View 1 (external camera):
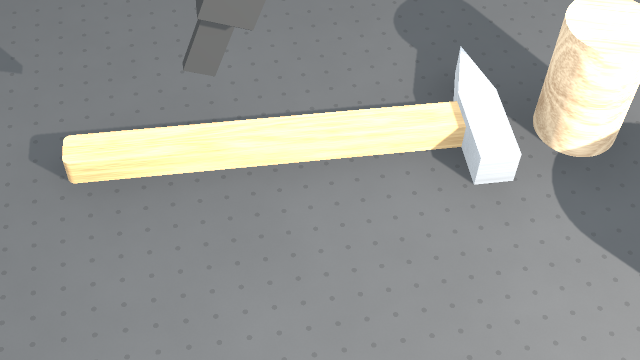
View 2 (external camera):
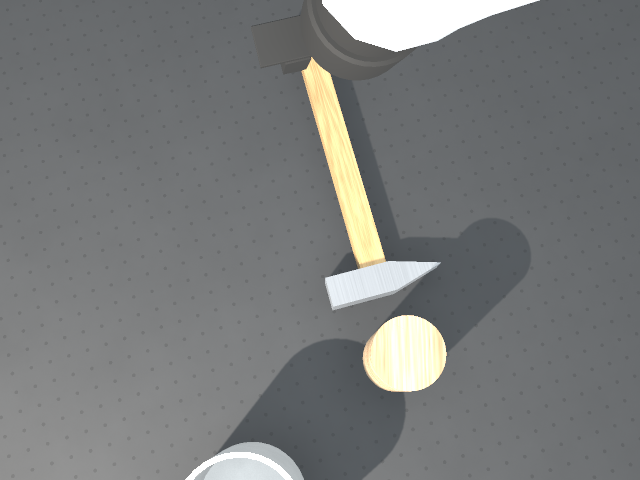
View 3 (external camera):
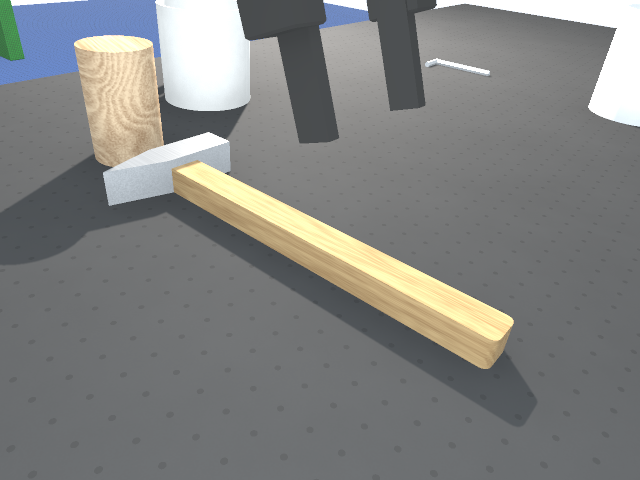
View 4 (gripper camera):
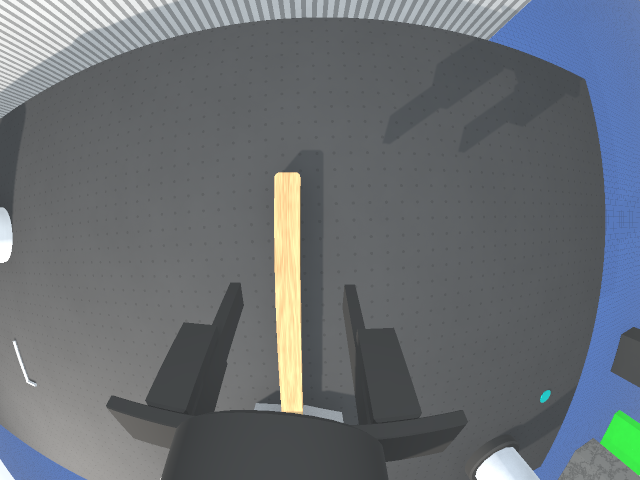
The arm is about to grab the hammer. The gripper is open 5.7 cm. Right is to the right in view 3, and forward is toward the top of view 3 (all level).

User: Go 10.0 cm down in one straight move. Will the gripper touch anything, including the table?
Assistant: Yes
